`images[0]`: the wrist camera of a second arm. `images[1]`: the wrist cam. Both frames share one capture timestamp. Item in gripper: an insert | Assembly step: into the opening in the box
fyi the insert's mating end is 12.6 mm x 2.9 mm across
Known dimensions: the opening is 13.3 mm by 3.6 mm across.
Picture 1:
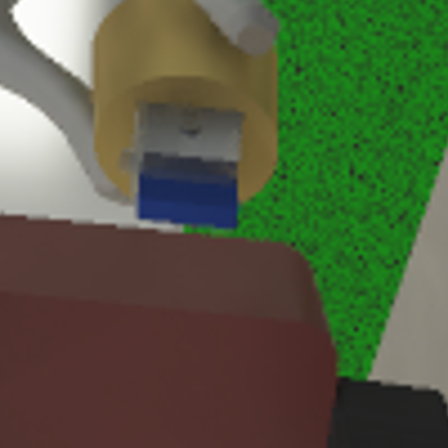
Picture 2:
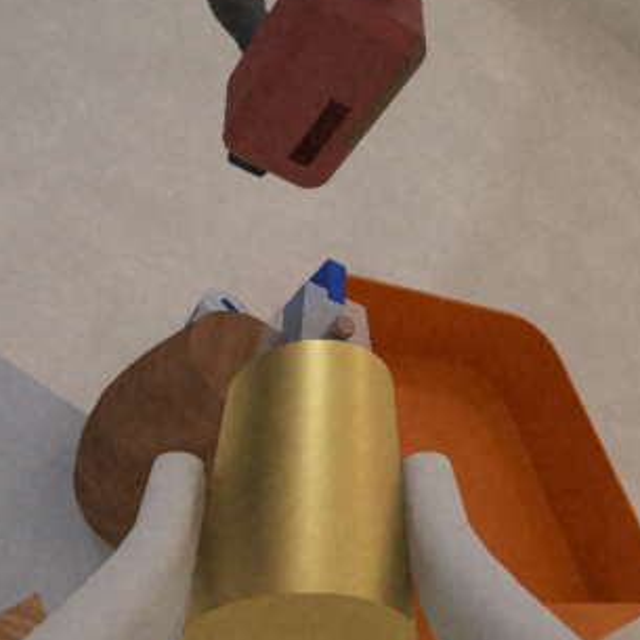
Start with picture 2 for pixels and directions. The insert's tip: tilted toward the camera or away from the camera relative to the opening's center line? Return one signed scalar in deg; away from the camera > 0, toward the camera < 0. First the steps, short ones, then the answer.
If it were straight, the insert would be seen about 46° from end-on
It's seen about 47° from end-on
Its tail end leans 47 - 46 = 1° away from the camera, so its tip points toward the camera
Final answer: -1
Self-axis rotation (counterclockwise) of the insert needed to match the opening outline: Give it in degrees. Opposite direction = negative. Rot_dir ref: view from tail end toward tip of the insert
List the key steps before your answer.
Across its tip, its midline runs from [306, 282] to [321, 289]
Matched to the opening, that would run from [306, 282] to [321, 289]
So it's rolled about 0°
Final answer: 0
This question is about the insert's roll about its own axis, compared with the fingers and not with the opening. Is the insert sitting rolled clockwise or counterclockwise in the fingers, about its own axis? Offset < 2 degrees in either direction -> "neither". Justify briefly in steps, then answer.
Across its tip, its midline runs from [306, 282] to [321, 289]
Square in the fingers, that would run from [305, 285] to [323, 286]
So it's rolled about 32° clockwise
Final answer: Clockwise
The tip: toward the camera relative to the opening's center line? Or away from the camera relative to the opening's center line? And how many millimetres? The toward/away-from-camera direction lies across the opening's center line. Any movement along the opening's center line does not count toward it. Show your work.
Picture 2: tip at [314, 285], opening at [319, 135]
Picture 1: tip at [187, 214], opening at [172, 338]
Let g be the gap along the axis, d the offset away from picture 2's camera, and s the offset to the right in picture 2
s ≈ -0.6 mm
In picture 2 it looks 20.7 mm out along the axis: 0.62 g + 0.79 d = 20.7
In picture 1 it looks 14.3 mm out along the axis: 0.53 g - 0.55 d - 0.64 s = 14.3
Solving: g = 29.5 mm, d = 3.1 mm
Final answer: Away, 3.1 mm
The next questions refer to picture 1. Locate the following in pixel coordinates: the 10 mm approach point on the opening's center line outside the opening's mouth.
[169, 285]
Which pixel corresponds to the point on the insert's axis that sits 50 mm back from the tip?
[183, 71]
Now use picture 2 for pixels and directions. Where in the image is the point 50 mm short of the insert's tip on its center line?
[298, 596]
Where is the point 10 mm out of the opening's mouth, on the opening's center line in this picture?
[318, 178]
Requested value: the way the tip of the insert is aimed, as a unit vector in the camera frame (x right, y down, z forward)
[0.04, -0.86, 0.51]
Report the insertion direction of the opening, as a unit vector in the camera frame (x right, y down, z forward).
[0.01, -0.85, 0.53]
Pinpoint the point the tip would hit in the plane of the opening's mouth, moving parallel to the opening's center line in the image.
[315, 152]
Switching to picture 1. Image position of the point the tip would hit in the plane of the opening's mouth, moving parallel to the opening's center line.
[201, 352]
